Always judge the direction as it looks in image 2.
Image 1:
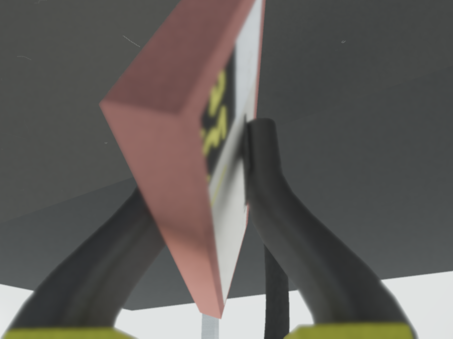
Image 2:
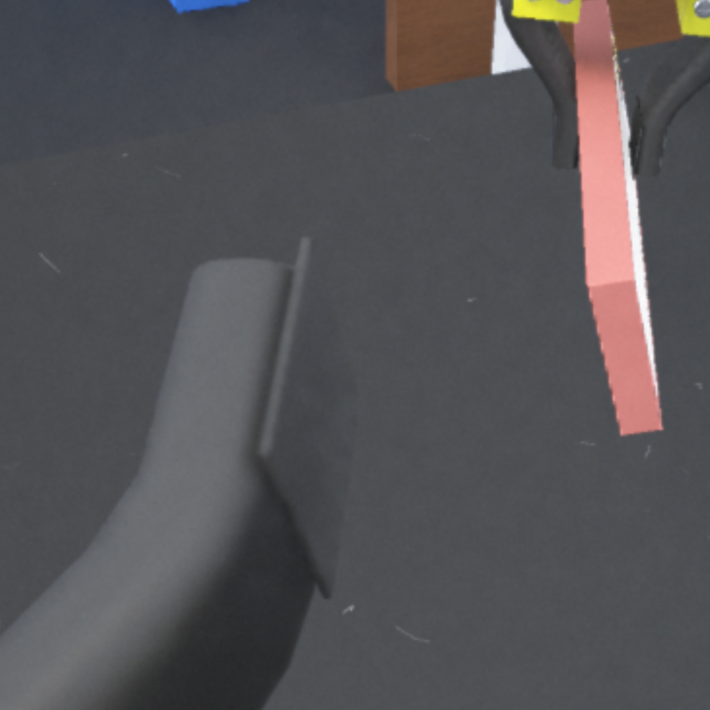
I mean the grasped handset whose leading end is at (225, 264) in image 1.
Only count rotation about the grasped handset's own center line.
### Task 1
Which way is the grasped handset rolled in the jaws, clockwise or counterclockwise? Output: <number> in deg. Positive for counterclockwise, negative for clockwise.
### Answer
17

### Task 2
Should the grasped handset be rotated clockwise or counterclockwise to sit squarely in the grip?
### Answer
Clockwise
